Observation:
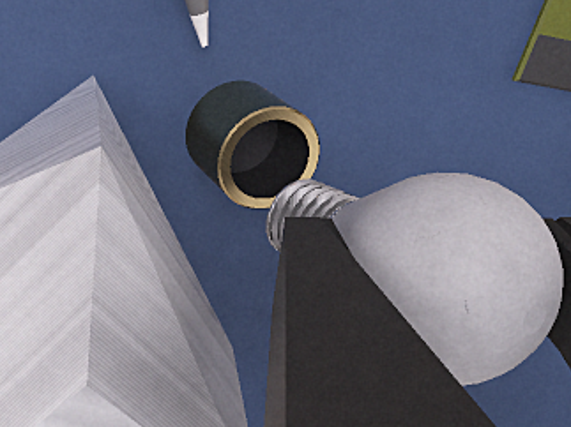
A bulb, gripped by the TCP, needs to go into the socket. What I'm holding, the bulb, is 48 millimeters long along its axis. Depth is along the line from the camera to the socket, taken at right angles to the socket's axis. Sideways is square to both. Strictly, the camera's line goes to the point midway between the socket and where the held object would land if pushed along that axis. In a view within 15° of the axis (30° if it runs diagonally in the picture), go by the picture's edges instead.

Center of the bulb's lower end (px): (295,216)
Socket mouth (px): (270,159)
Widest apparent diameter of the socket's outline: 86 px
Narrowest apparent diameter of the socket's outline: 71 px
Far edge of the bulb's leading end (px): (315,234)
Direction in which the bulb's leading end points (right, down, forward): [-0.45, -0.33, 0.83]
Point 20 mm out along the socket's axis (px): (320,200)
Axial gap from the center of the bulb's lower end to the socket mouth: 13.3 mm
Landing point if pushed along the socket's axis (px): (264,188)
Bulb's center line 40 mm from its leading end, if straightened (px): (421,329)
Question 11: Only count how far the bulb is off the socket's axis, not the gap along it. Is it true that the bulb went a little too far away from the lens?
Yes
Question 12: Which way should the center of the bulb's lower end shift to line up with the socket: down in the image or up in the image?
Up
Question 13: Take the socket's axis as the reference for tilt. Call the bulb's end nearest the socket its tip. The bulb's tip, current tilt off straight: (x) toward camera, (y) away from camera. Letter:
x
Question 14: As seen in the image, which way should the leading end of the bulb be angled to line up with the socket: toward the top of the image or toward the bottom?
top
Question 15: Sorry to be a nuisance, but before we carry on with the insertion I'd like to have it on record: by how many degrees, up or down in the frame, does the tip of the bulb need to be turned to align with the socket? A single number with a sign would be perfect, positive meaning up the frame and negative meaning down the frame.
+13°
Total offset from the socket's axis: 5.6 mm
